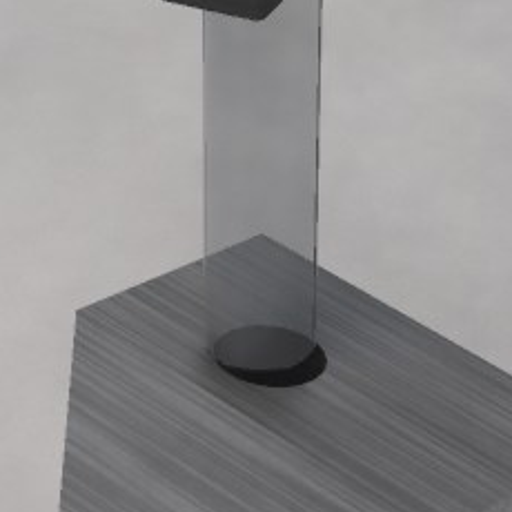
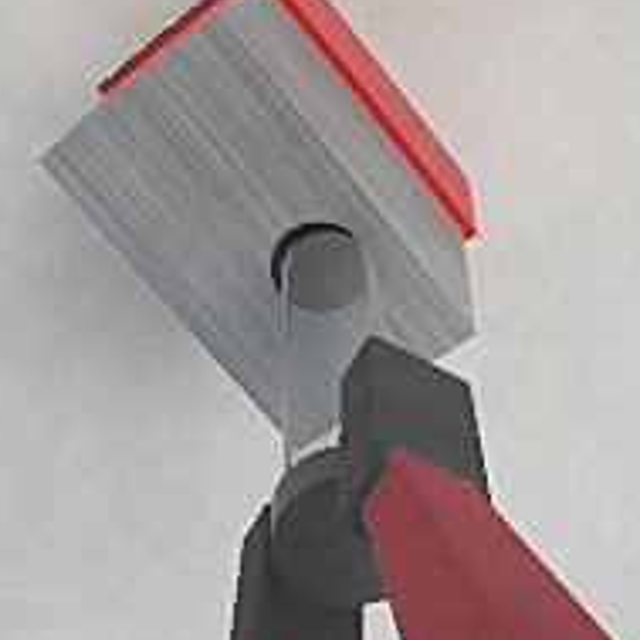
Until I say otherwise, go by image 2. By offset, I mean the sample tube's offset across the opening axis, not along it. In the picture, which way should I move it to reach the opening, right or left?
left
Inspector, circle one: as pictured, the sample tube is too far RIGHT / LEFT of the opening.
Right
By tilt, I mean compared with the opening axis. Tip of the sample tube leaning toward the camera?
Yes
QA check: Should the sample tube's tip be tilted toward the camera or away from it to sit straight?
The tip should be tilted 2.6° away from the camera.
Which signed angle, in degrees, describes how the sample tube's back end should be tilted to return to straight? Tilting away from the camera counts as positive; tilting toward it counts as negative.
-2.6°
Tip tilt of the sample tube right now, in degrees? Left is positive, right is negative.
+6.1°
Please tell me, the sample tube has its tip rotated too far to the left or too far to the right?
Too far to the left.
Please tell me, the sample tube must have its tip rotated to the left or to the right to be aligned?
To the right.
